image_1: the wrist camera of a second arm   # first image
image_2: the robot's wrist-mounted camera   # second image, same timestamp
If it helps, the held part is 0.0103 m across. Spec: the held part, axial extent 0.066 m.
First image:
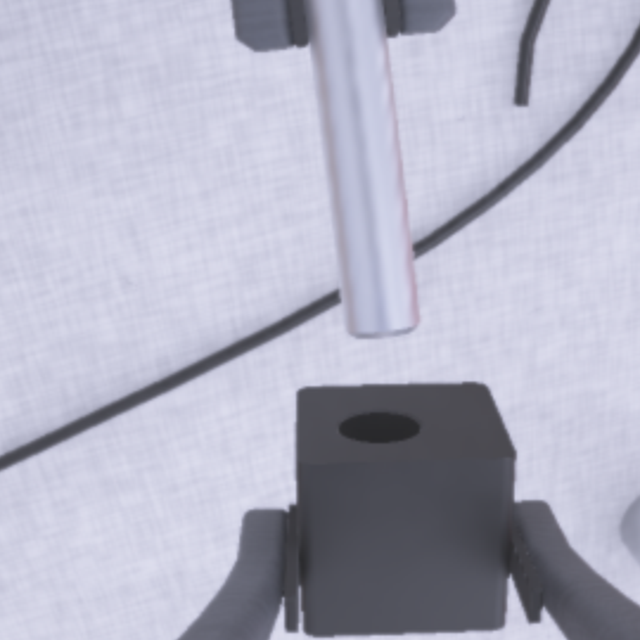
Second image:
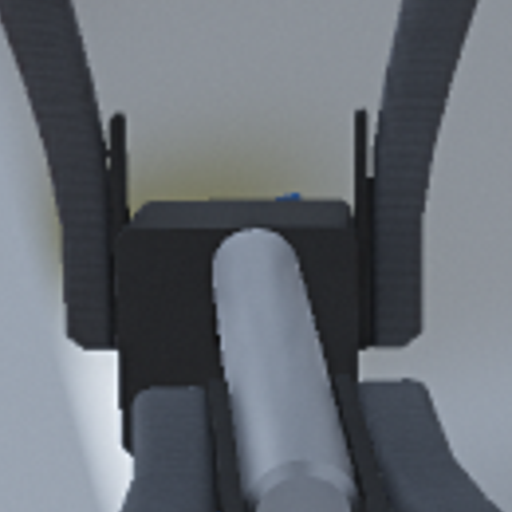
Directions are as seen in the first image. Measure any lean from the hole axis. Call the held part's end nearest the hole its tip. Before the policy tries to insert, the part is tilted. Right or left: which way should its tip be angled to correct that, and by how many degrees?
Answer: Left, 6.1 degrees
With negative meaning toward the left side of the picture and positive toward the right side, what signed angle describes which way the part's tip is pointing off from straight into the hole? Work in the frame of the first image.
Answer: +6.1°
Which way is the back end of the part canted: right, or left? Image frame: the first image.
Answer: It's canted left.
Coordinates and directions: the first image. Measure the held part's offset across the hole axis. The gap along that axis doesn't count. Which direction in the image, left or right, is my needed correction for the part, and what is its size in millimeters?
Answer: Left, 1 mm
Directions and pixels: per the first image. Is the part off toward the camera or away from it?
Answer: toward
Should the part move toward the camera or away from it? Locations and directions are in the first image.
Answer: away
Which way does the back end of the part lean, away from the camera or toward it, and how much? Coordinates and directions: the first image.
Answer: Away from the camera, 9.4 degrees.
